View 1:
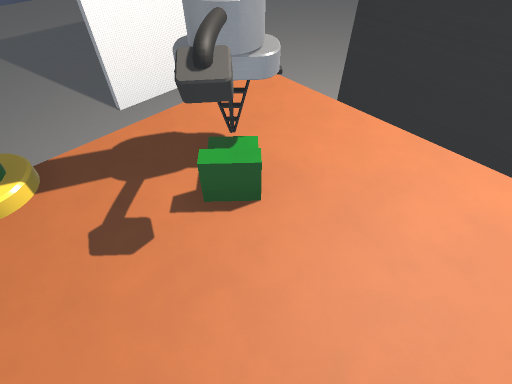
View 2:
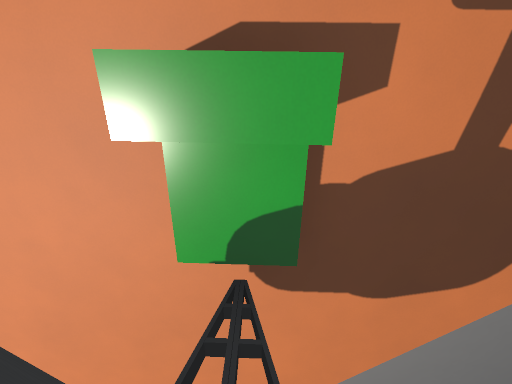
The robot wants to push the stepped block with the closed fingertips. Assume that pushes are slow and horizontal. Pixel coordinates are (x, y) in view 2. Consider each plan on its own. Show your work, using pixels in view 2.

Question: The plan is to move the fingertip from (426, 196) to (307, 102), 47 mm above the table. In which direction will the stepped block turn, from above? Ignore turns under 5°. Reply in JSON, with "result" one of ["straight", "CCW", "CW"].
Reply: Center of mass: (234, 151)
Looking along the push, its line passes 31 mm right of the center of mass.
Pushing on the right turns it counterclockwise.
Answer: {"result": "CCW"}

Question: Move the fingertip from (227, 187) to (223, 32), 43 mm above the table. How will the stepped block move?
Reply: Center of mass: (234, 151)
Looking along the push, its line passes 1 mm right of the center of mass.
That leaves almost no lever to turn it.
Answer: It slides along with almost no turn.
